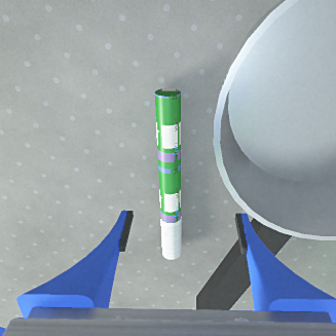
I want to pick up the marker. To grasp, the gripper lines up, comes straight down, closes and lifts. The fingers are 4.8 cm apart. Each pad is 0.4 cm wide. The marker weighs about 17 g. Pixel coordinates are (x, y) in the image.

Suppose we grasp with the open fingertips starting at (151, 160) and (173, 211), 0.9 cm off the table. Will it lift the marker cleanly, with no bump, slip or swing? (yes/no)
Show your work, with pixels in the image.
Way in: a finger hits the marker at (171, 217).
Answer: no
